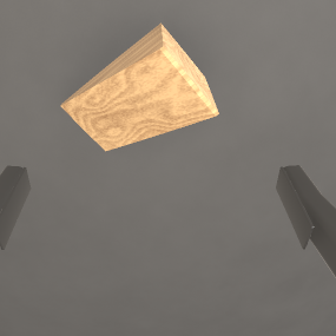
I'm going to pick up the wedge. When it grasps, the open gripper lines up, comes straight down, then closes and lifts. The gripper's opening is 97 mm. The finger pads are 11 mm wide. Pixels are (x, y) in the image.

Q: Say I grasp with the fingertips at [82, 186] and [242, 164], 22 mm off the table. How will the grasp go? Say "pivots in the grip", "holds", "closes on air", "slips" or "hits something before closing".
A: closes on air
